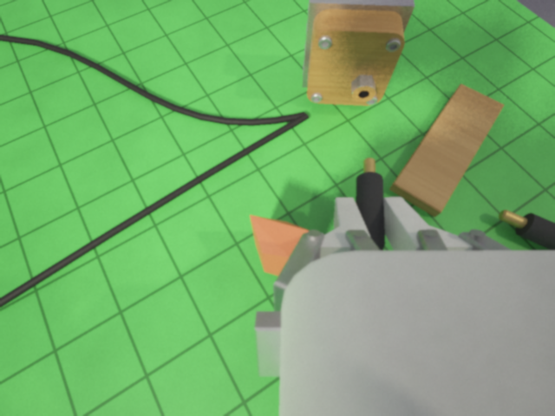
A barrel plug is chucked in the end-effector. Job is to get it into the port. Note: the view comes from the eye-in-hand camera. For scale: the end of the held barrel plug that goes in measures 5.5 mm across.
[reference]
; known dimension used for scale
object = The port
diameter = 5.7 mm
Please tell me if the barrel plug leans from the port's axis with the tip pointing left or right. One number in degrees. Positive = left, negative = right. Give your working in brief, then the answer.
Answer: Tip at (369, 160)
30 mm back along its center line: (369, 215)
If it were straight, that would be at (372, 218)
The difference has a component of 2.5 px left
At about 2.38 px/mm, that's 2.5 / 2.38 = 1.1 mm
Its tail end leans asin(1.1 / 30) = 2° that way, so its tip points right
=> -2
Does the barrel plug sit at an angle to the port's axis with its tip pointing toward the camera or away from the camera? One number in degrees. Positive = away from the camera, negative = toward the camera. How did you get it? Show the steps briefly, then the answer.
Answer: Tip at (369, 160)
30 mm back along its center line: (369, 215)
If it were straight, that would be at (372, 218)
The difference has a component of 2.8 px toward the camera
At about 0.8 px/mm, that's 2.8 / 0.8 = 3.5 mm
Its tail end leans asin(3.5 / 30) = 7° that way, so its tip points away from the camera
=> 7
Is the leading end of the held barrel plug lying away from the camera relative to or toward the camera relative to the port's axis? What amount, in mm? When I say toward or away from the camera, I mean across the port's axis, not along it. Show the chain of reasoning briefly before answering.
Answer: Tip at (369, 160), port at (363, 94)
Gap along the axis ≈ 37.7 mm
Pushed straight in, it lands at (365, 98)
Its miss has a component of 4.0 px away from the camera
Scale that way ≈ 1.33 px/mm
Offset = 4.0 / 1.33 = 3.0 mm
=> 3.0 mm away
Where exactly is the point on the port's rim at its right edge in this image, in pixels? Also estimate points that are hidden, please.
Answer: (369, 93)
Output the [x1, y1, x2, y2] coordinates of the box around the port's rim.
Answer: [358, 90, 369, 98]
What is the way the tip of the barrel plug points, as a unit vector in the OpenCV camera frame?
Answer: [0.13, -0.87, 0.47]
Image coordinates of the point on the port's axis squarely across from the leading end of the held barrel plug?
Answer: (366, 157)
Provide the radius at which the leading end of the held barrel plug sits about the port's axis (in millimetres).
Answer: 3.2
